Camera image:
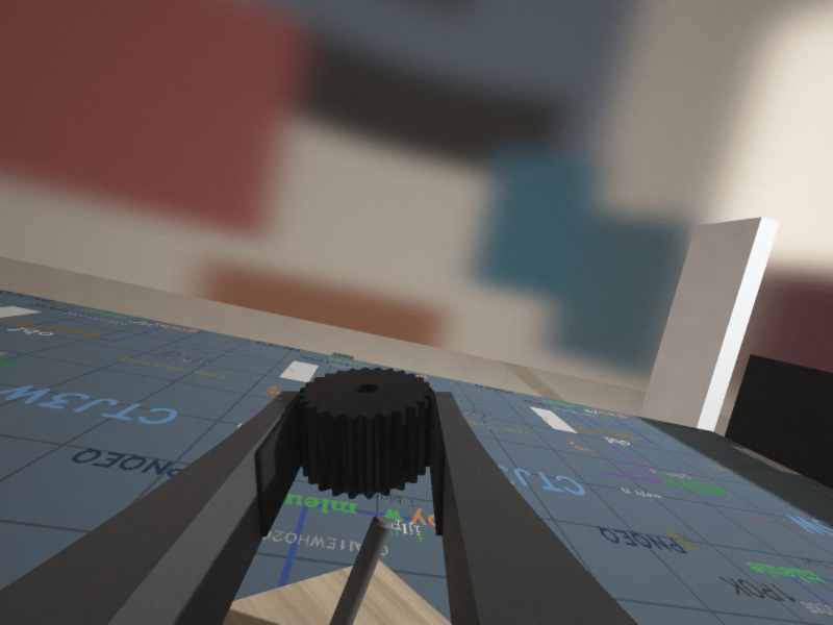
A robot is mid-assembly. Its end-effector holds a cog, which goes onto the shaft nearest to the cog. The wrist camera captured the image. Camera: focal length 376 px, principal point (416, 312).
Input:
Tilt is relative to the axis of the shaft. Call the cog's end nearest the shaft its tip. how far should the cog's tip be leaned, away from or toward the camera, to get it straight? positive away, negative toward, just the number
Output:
-21°
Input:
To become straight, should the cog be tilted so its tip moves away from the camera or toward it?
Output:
It should be tilted so its tip moves toward the camera.
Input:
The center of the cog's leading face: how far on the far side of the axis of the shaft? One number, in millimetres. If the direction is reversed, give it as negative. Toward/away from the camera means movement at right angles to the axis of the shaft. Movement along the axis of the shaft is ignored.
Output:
1.1
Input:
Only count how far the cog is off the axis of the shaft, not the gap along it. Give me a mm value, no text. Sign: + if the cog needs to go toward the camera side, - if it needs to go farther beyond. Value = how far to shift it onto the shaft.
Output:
1.1
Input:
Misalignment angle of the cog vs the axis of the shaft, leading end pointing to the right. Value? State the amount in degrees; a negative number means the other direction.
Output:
20
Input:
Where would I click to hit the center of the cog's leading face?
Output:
(367, 457)
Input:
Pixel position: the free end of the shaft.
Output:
(383, 519)
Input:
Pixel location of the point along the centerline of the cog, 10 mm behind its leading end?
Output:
(367, 419)
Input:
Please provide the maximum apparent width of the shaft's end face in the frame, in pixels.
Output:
15
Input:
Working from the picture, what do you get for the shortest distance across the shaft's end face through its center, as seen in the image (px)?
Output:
6
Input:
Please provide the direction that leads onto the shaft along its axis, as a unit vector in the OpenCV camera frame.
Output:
[-0.39, 0.91, -0.14]
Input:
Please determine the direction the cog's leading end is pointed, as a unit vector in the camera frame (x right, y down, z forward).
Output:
[-0.01, 0.98, 0.18]
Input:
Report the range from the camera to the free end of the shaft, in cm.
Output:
10.5 cm
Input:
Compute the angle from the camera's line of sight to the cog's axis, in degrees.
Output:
59
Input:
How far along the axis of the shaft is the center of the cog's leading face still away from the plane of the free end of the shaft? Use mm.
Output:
11.4 mm
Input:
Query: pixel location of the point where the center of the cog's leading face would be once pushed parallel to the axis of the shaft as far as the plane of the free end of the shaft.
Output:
(348, 501)
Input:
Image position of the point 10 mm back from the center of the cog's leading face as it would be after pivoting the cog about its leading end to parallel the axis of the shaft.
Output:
(383, 419)
